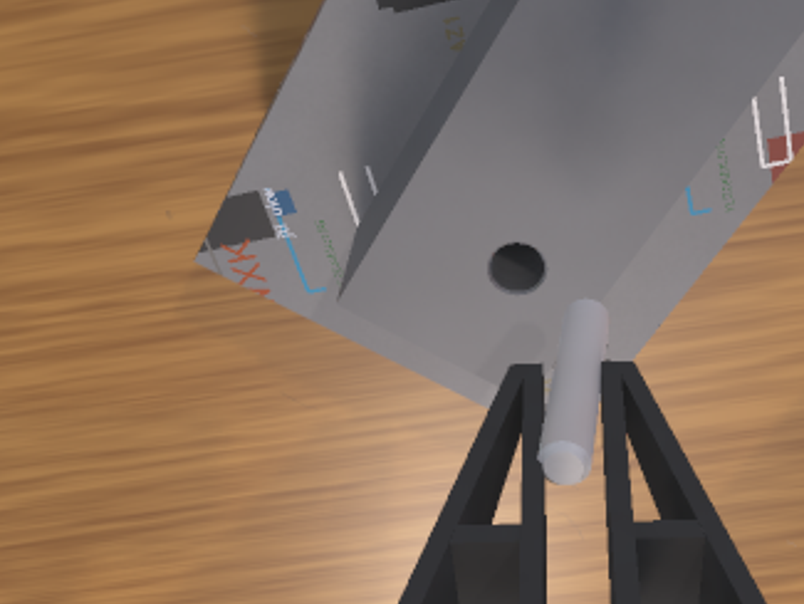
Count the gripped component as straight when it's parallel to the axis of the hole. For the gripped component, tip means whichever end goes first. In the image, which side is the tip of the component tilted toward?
Right

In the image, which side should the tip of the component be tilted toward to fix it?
Left

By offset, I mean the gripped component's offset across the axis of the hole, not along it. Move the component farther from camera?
Yes

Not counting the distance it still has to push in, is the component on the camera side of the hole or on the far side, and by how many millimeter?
On the camera side, 3.0 mm.

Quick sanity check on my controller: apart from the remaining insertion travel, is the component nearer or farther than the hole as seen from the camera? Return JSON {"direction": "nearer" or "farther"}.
{"direction": "nearer"}

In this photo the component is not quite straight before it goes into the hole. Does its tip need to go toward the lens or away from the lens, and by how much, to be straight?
Toward the lens, 2°

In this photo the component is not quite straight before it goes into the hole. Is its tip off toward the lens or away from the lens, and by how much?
Away from the lens, 2°

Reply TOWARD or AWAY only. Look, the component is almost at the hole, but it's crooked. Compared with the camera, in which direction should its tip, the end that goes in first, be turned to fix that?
TOWARD

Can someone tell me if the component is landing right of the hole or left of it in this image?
It's landing right of it.

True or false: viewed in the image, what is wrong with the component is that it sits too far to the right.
True
